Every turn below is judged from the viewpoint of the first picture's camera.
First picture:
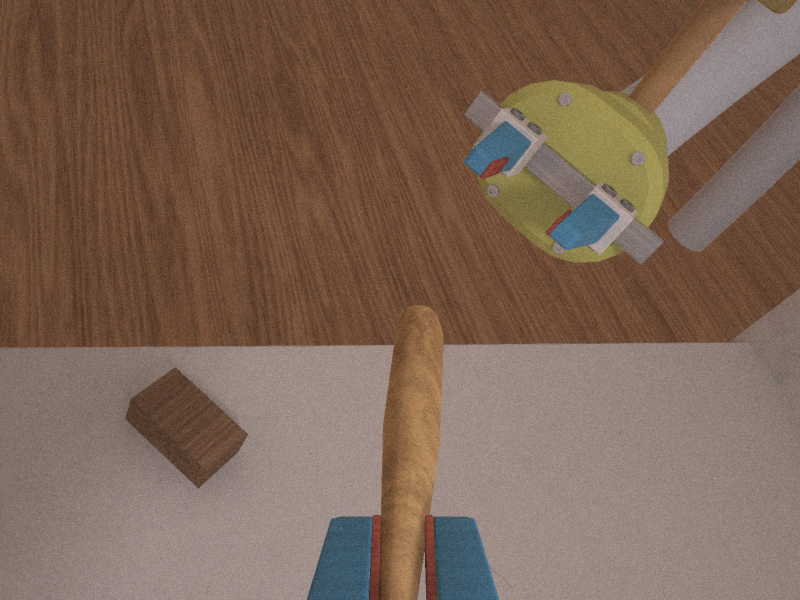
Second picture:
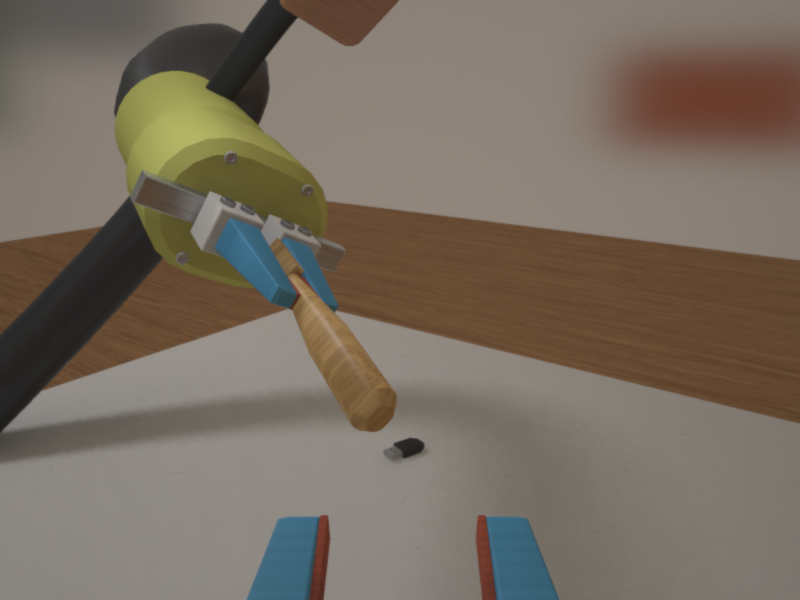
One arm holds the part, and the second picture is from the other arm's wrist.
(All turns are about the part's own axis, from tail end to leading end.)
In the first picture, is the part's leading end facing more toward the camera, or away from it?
away
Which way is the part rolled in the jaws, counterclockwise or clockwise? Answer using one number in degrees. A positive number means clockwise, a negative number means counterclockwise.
-17
